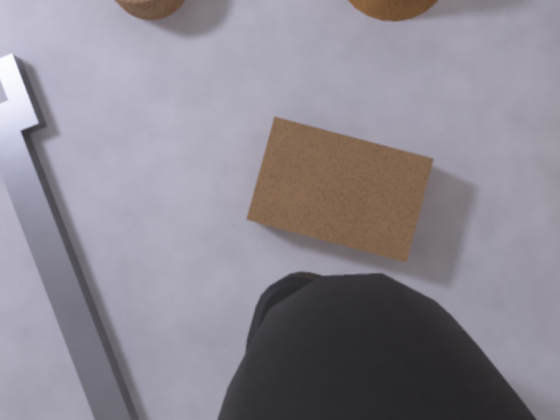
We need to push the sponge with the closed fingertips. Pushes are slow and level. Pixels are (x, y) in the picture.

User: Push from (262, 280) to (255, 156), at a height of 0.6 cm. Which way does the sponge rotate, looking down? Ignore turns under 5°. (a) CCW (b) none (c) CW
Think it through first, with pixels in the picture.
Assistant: In the picture, it goes mostly up.
The center of mass is at (340, 190).
The push's line passes left of the center of mass.
Pushing up, left of the center of mass, turns it clockwise.
Answer: c
